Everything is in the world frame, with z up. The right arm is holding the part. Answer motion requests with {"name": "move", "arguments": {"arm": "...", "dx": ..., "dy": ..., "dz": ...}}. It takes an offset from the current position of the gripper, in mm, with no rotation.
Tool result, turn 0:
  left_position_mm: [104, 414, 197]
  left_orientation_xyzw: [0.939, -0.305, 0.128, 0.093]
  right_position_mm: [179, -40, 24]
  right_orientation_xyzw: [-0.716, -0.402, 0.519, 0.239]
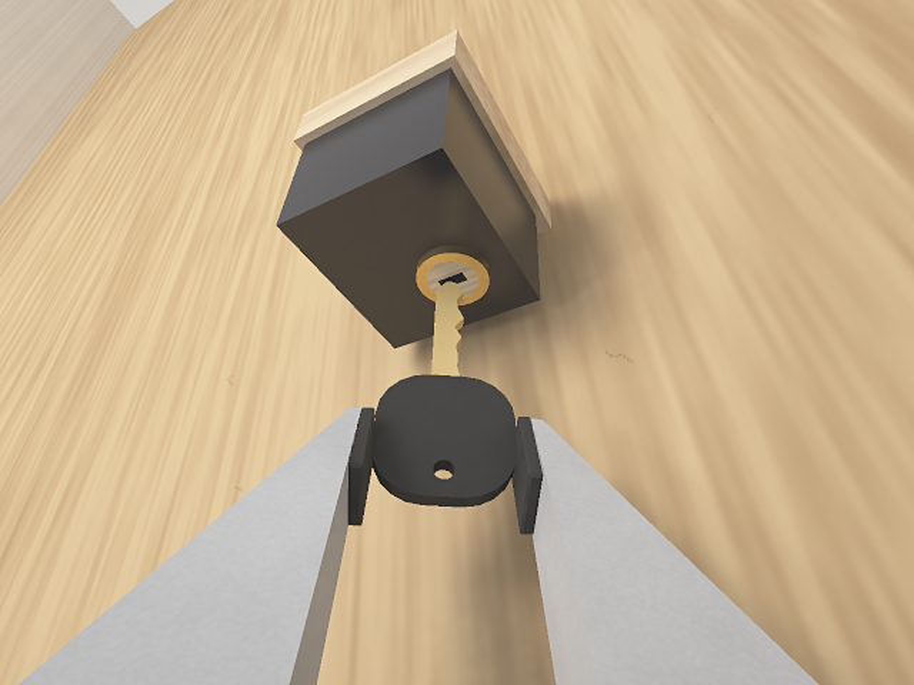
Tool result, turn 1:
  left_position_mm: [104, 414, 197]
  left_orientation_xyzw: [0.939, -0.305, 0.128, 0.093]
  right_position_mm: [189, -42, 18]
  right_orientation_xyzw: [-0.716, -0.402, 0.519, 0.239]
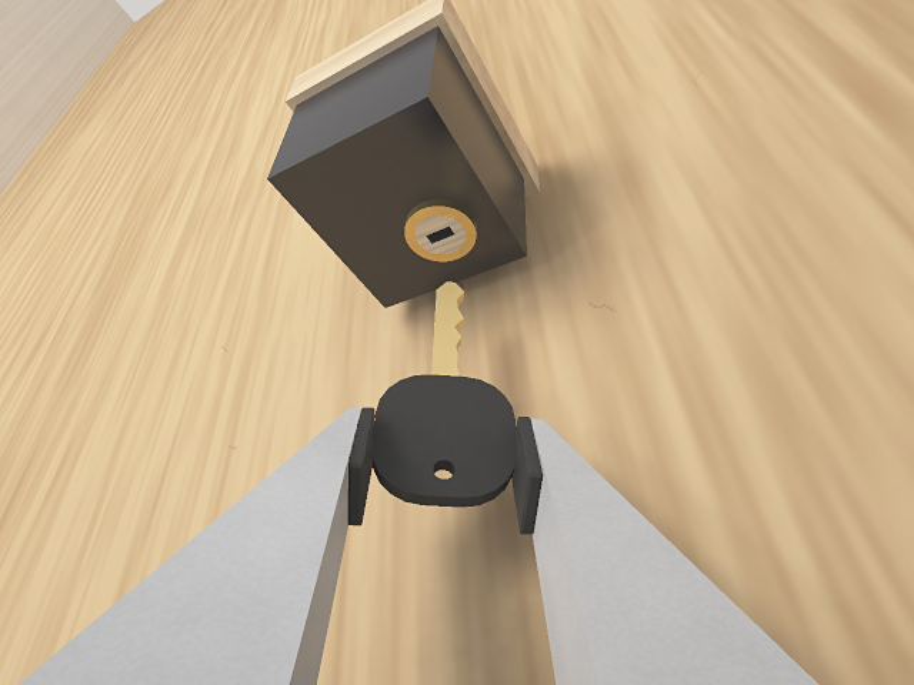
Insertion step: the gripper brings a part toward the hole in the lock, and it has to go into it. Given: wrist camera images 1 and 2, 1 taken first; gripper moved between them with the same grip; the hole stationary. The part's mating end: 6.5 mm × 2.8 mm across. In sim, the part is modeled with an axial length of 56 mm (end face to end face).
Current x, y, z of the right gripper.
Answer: [189, -42, 18]
